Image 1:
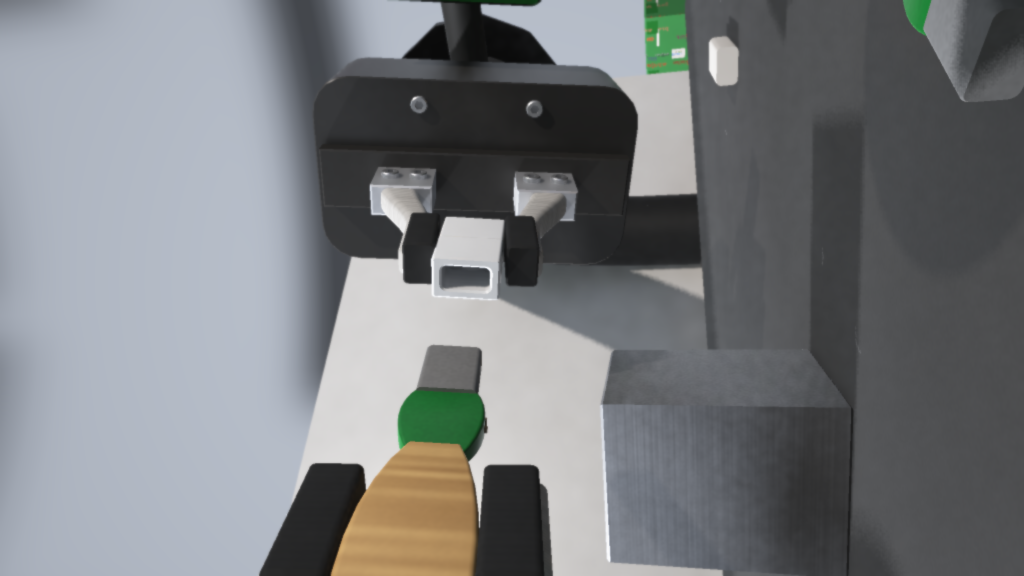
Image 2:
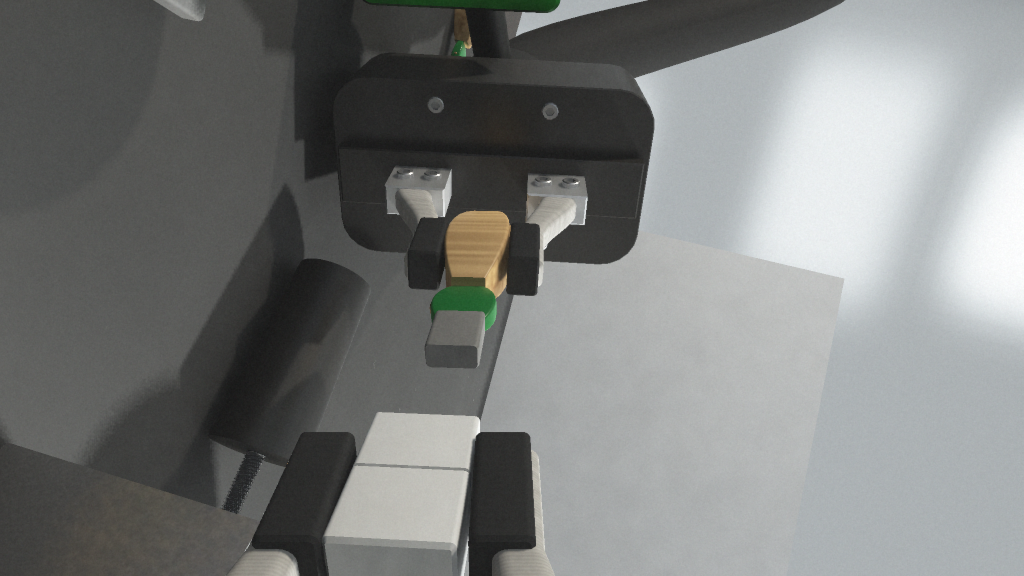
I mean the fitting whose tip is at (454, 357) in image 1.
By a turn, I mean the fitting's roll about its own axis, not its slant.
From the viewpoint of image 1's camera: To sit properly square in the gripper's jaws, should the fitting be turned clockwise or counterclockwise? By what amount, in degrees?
3° counterclockwise

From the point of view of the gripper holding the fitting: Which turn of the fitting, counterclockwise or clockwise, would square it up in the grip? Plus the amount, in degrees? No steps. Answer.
3° counterclockwise

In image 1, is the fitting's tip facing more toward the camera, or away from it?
Away
